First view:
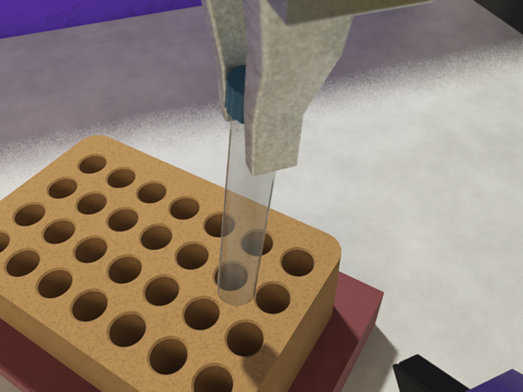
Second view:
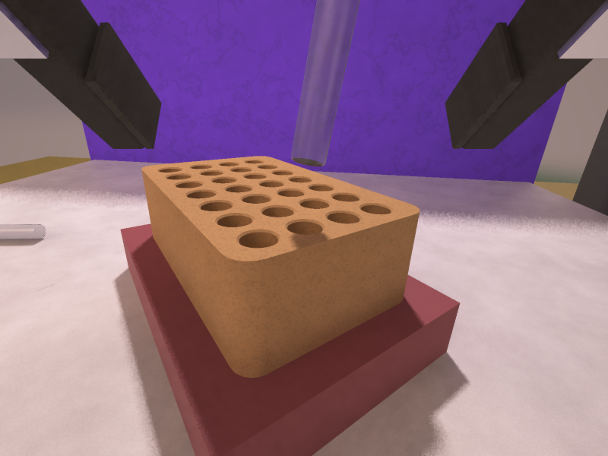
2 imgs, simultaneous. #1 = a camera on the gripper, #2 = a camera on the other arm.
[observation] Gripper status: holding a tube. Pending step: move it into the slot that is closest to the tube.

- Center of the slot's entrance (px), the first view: [245, 337]
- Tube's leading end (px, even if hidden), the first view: [236, 290]
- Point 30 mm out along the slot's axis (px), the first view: [240, 299]
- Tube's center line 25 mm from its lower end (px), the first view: [241, 248]
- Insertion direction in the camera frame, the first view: [0.03, 0.69, 0.72]
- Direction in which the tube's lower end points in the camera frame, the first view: [-0.11, 0.72, 0.68]
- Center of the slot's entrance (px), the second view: [305, 226]
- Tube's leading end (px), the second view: [307, 162]
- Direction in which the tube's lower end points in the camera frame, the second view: [-0.18, 0.91, 0.38]
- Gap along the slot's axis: 26.7 mm
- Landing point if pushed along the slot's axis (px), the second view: [305, 221]
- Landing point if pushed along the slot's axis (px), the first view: [240, 325]
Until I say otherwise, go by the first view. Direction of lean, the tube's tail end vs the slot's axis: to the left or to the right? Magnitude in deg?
8° right
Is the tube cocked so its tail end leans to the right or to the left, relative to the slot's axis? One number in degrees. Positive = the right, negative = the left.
8
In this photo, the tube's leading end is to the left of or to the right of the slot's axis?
Left
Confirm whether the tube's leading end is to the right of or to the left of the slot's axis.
Left
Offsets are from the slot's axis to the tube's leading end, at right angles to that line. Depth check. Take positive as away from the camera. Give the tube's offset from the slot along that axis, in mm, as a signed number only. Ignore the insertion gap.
+6.0
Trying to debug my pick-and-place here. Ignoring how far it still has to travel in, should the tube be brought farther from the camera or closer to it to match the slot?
Closer
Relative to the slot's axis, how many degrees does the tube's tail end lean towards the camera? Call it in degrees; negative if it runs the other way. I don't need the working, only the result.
-2
